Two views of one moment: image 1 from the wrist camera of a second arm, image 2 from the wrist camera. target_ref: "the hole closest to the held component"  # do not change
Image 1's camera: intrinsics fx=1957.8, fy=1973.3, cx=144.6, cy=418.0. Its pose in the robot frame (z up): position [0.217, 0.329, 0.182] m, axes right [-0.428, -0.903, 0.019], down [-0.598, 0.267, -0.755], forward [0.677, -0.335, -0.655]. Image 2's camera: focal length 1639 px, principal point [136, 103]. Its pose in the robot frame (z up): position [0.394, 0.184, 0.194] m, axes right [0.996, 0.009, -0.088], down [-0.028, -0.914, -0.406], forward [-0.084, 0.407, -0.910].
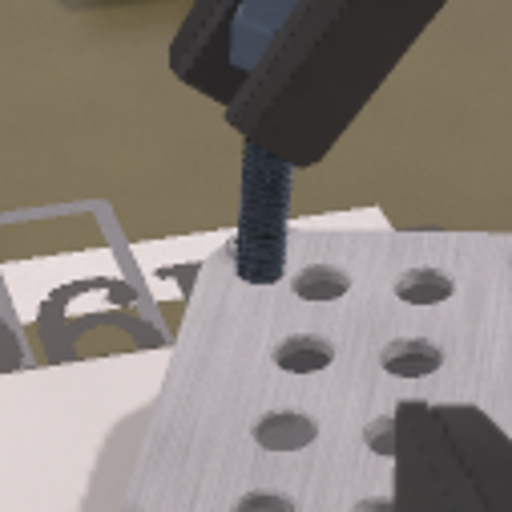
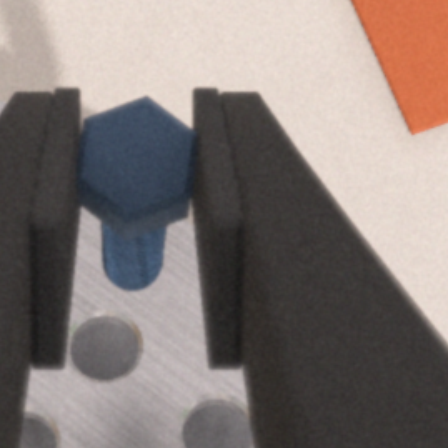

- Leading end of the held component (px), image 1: [259, 273]
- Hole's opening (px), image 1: [284, 429]
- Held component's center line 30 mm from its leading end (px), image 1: [277, 35]
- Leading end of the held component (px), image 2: [132, 262]
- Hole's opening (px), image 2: [104, 345]
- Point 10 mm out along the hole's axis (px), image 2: [102, 309]
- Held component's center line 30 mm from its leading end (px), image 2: [136, 167]
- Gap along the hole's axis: 22 mm
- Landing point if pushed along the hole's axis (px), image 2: [132, 347]
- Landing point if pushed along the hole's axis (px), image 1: [273, 415]

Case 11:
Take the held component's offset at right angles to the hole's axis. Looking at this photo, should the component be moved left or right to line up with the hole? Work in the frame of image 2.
It should be moved left.

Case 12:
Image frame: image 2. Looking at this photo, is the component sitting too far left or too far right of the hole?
It's sitting too far right.

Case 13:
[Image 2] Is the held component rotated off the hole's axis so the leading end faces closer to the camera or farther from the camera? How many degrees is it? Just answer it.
Farther, 10 degrees

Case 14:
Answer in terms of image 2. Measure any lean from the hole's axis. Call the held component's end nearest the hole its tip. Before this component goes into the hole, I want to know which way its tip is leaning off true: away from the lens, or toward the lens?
Away from the lens

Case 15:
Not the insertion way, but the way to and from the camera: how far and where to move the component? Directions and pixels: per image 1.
3 mm closer to the camera

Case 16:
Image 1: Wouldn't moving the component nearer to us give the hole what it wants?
Yes

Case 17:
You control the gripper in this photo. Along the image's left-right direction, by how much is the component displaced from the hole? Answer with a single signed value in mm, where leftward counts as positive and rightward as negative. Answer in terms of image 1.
+1 mm

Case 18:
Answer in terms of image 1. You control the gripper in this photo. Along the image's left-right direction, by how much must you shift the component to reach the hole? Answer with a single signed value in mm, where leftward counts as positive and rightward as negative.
-1 mm

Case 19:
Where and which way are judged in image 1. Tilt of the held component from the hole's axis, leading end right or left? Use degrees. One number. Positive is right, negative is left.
-9
